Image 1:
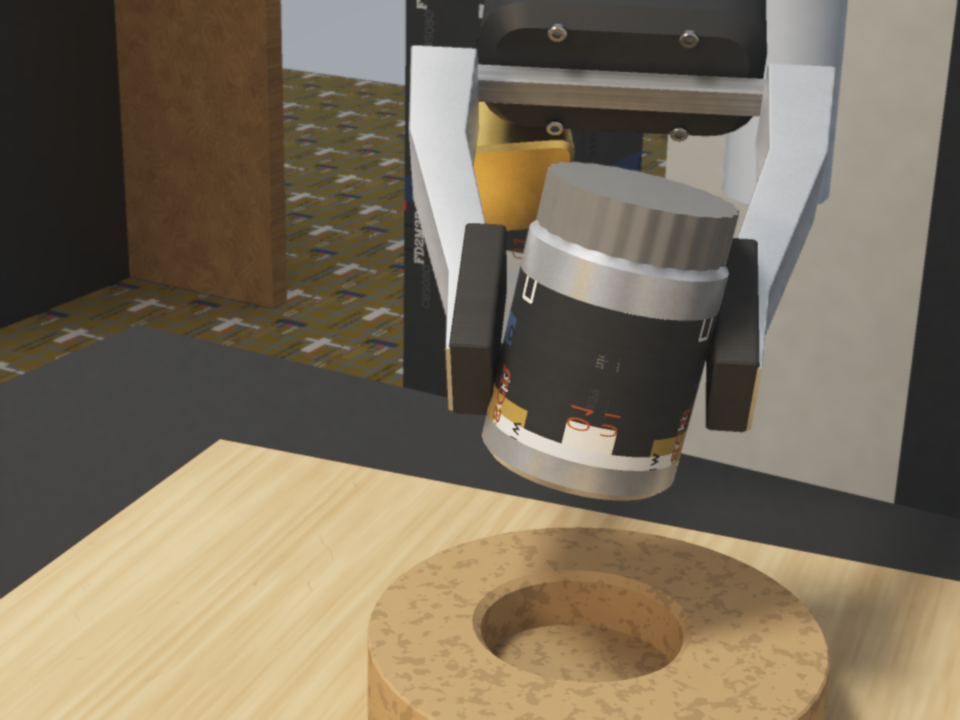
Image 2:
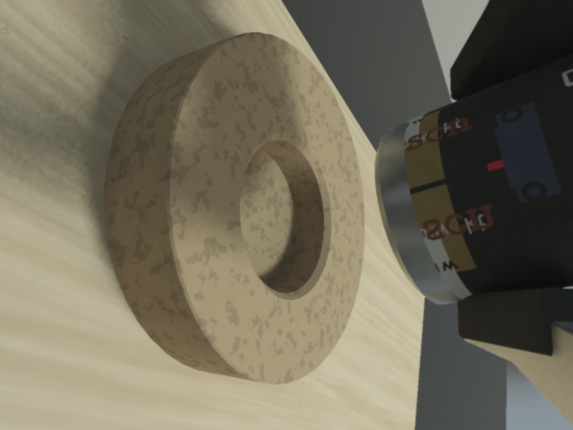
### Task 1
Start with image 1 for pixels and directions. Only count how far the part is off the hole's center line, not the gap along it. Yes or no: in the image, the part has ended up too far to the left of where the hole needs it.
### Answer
Yes
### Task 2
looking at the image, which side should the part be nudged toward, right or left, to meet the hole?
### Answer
right
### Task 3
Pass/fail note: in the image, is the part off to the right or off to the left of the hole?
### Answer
Off to the left
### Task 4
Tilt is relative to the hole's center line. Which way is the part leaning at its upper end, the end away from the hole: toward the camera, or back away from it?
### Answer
Back away from it
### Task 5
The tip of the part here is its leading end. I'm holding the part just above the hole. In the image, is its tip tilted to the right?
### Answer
No
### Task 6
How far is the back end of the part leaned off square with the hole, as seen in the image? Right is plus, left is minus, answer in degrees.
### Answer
10°
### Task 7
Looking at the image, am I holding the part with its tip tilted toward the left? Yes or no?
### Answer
Yes
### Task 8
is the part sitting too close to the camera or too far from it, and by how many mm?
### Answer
too far from the camera, 5 mm
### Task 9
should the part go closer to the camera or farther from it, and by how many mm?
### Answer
closer to the camera, 5 mm
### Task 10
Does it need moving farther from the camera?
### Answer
No.
